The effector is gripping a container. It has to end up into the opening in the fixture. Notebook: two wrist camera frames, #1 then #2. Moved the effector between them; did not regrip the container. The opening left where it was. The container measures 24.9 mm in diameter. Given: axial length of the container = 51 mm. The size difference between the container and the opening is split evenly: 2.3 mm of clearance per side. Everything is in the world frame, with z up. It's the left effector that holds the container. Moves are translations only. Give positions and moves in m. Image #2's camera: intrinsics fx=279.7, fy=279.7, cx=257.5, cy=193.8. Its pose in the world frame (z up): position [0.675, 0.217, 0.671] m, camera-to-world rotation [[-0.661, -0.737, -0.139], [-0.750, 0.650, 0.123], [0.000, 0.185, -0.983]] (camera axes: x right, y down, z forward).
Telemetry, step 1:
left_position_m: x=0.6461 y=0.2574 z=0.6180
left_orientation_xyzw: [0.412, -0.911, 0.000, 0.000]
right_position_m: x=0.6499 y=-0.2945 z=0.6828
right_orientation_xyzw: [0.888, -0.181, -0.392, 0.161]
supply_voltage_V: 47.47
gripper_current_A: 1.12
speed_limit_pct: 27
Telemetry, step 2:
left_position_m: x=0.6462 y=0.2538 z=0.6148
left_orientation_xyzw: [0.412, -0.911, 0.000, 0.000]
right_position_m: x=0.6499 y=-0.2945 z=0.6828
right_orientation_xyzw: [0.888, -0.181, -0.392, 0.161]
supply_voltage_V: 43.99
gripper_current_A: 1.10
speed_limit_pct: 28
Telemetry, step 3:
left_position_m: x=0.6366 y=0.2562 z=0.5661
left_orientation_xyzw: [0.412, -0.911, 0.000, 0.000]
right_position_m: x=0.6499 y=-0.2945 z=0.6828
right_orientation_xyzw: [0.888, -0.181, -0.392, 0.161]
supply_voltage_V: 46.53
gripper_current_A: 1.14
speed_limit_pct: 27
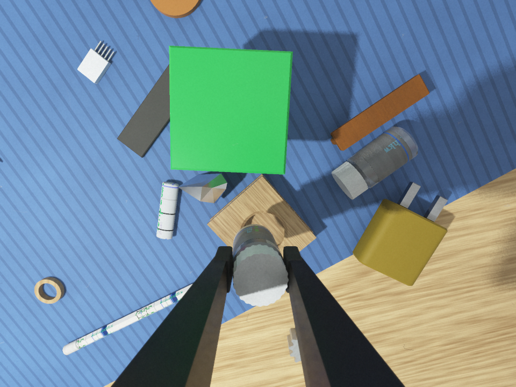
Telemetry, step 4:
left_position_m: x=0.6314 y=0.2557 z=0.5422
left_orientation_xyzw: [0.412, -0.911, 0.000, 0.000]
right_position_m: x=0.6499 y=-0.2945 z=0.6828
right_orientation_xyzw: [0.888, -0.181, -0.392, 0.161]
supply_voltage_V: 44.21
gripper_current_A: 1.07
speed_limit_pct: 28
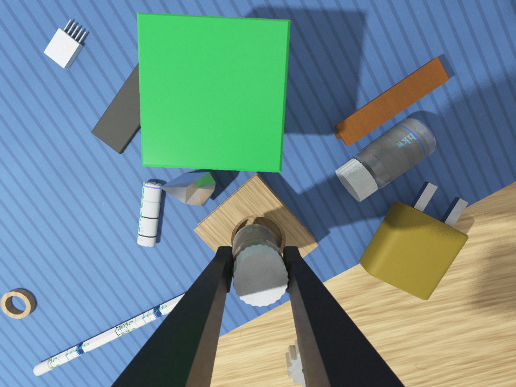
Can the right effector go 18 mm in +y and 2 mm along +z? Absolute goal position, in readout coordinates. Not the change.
x=0.6499 y=-0.2765 z=0.6848
